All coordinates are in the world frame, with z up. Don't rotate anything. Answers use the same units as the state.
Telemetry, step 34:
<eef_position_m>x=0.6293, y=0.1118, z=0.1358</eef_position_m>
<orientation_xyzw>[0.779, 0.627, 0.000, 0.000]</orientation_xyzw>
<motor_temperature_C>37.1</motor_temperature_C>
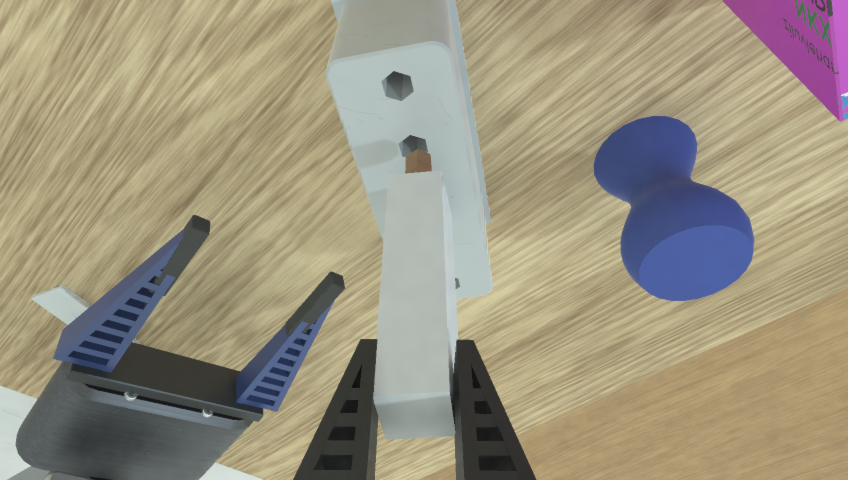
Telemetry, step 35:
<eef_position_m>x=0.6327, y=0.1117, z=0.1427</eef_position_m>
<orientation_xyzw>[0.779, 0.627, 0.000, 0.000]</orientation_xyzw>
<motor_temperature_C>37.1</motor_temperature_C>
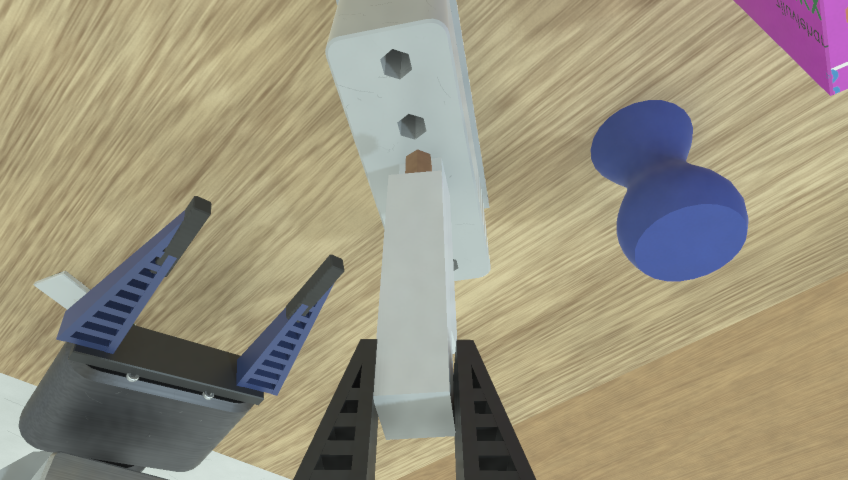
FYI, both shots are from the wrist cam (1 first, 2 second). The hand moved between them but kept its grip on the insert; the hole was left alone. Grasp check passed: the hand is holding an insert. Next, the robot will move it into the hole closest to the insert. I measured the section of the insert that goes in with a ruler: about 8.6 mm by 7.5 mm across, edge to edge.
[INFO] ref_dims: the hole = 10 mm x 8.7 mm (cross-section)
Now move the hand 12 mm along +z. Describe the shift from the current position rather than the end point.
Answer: x=0.0000, y=0.0000, z=0.0120
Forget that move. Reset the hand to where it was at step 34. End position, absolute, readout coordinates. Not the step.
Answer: x=0.6293, y=0.1118, z=0.1358
